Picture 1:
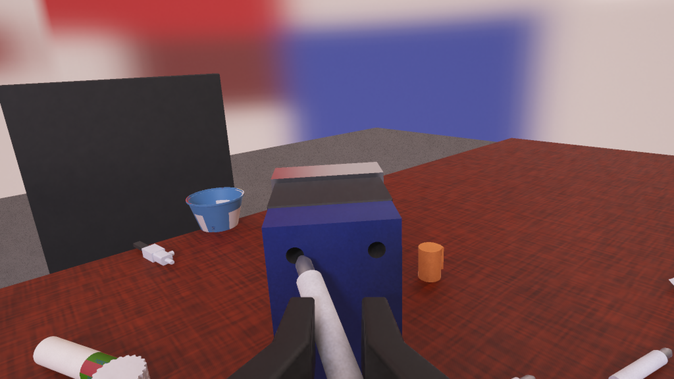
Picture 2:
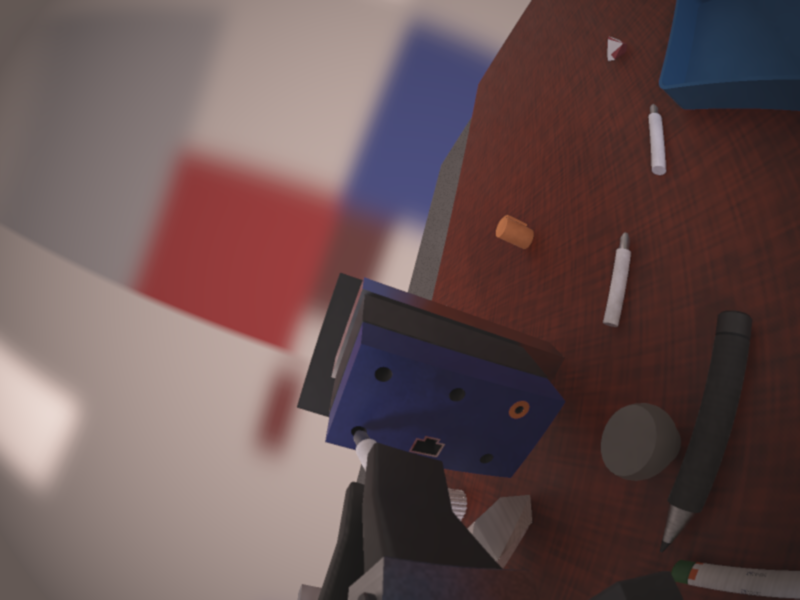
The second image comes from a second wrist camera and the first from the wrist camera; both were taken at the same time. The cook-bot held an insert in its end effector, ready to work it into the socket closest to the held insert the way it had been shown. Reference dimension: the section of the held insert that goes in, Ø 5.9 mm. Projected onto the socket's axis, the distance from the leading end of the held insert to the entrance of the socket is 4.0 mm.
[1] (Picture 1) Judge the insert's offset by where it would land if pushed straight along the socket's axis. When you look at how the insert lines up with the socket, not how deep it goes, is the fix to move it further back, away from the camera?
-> Yes
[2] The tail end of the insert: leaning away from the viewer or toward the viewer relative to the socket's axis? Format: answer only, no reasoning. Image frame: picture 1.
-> Away
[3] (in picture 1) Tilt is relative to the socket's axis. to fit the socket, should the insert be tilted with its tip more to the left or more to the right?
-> right
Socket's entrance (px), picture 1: x=294, y=255
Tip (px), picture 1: x=301, y=258
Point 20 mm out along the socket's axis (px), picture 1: x=291, y=284
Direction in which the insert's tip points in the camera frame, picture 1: [-0.31, -0.49, 0.82]
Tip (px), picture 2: x=358, y=433
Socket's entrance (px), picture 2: x=358, y=431
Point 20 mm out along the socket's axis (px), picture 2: x=357, y=466
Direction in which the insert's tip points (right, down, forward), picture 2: [-0.38, -0.17, 0.91]
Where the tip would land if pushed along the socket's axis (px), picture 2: x=358, y=427
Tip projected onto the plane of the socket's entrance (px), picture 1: x=301, y=253
